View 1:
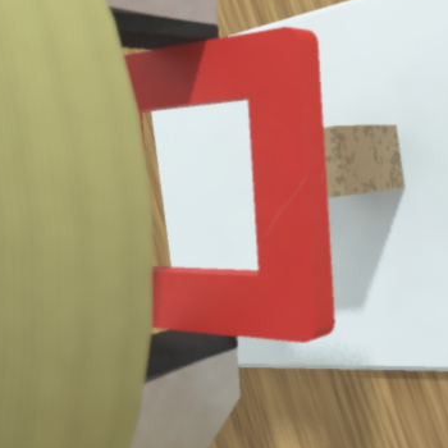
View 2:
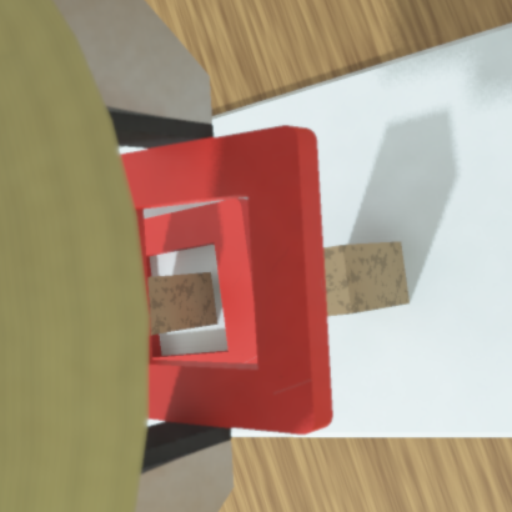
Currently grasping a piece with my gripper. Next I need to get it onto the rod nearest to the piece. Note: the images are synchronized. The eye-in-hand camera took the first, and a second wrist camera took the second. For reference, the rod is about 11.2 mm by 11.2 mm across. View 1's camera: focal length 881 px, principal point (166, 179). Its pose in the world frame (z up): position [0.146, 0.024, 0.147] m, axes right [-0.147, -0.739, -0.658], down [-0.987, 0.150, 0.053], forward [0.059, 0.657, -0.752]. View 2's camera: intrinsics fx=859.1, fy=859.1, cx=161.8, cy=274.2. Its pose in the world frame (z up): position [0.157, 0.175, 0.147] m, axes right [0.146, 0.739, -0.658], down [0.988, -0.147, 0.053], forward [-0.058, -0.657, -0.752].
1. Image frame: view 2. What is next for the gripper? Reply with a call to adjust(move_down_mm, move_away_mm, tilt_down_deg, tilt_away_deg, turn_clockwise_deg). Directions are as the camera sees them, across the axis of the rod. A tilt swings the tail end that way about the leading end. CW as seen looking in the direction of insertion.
adjust(1.9, -0.7, 0, 0, -5)
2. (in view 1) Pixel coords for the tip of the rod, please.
(309, 165)
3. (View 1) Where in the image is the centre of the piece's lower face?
(207, 187)
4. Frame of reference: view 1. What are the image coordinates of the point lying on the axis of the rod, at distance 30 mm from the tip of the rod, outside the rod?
(192, 174)
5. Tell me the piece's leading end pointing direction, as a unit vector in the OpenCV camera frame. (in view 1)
[0.66, -0.05, 0.75]
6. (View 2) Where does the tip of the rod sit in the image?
(316, 283)
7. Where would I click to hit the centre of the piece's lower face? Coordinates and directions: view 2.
(207, 282)
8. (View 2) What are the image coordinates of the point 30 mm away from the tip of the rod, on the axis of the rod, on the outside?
(203, 296)
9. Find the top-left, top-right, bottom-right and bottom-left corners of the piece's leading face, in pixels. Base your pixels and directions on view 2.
(102, 162), (318, 125), (335, 429), (118, 408)
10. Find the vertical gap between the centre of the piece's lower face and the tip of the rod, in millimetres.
28
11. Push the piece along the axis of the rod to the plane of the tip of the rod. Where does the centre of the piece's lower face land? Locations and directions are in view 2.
(311, 272)
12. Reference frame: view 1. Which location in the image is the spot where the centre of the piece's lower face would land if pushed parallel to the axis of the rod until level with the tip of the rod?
(314, 176)
